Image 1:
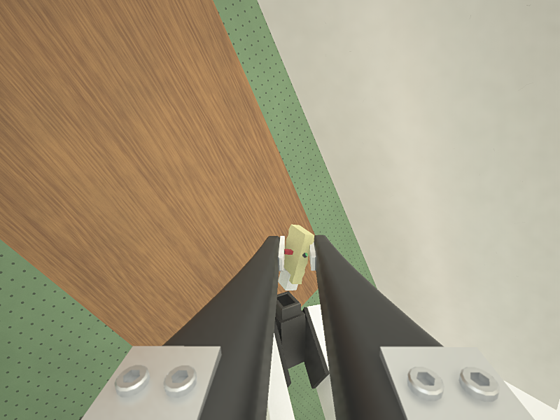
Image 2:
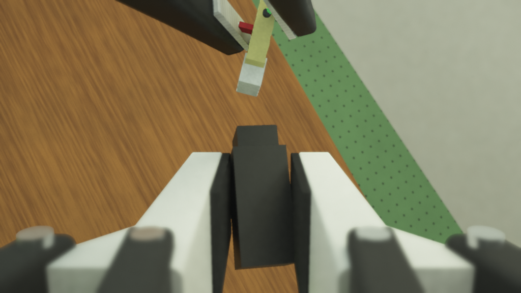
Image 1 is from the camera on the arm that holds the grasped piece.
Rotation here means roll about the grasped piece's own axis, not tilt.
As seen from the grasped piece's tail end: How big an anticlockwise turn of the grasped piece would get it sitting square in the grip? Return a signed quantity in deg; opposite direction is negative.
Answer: -30
